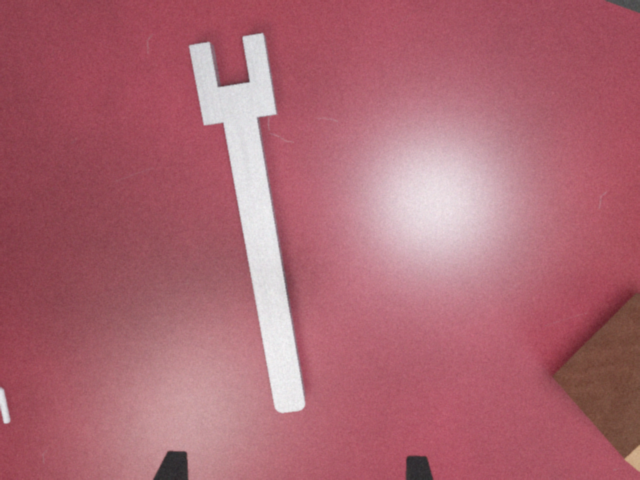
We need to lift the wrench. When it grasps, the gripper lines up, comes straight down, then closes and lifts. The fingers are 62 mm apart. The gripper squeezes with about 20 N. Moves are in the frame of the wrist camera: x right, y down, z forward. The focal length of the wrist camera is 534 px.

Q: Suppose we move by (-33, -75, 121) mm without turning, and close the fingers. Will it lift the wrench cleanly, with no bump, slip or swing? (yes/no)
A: yes
